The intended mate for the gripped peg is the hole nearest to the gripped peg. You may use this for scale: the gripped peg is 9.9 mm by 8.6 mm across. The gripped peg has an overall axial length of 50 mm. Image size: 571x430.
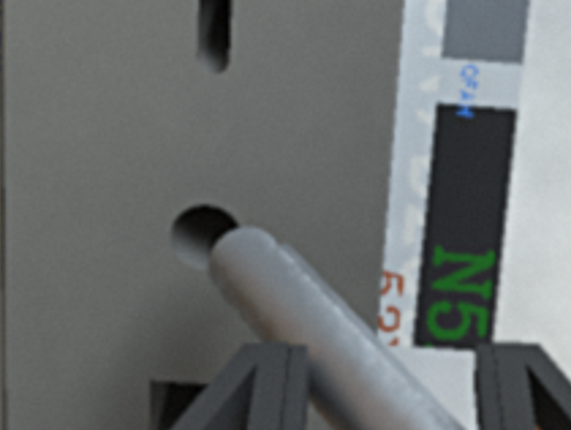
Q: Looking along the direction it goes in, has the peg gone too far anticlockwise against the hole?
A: Yes
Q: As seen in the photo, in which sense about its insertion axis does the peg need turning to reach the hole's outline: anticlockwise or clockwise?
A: clockwise
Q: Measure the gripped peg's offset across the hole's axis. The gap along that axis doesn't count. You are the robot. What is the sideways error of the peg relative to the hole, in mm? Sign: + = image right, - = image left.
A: +5 mm
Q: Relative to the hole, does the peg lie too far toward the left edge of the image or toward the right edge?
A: It lies too far toward the right edge.
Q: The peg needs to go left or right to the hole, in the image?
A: Left
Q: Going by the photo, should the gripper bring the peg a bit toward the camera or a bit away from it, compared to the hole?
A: A bit away from the camera, 3 mm.
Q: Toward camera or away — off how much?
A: 3 mm toward the camera.
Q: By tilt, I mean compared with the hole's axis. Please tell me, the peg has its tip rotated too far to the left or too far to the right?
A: Too far to the left.
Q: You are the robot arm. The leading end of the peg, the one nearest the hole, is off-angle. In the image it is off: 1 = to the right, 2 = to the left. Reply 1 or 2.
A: 2
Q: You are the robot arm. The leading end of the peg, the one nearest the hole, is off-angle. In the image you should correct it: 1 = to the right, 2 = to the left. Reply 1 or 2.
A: 1
